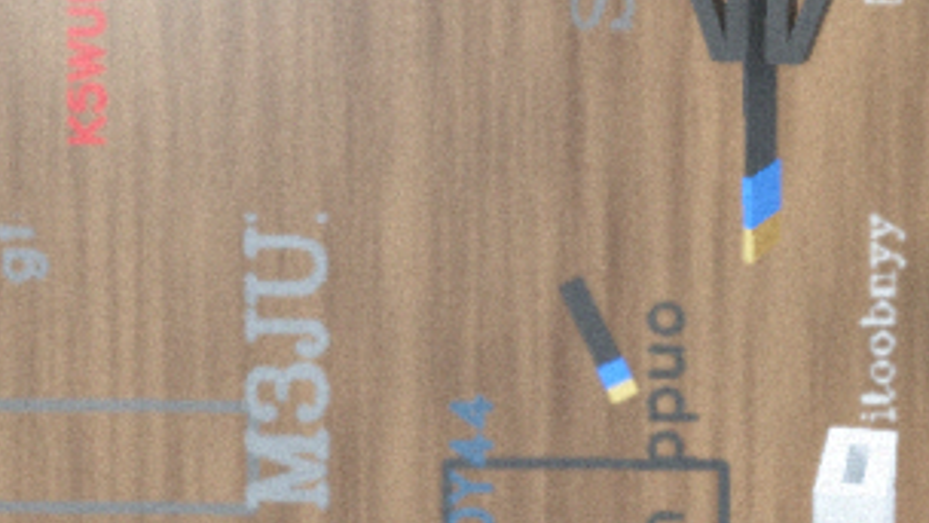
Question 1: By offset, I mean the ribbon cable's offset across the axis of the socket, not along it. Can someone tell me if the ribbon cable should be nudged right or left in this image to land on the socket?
It should be nudged right.

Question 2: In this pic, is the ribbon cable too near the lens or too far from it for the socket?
Too far

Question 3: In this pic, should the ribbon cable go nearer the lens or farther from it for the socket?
Nearer

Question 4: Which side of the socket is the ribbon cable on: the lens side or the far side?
the far side

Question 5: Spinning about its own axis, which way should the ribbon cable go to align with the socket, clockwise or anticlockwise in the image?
It should go anticlockwise.

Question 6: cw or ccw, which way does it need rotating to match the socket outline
ccw

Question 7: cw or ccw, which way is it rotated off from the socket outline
cw
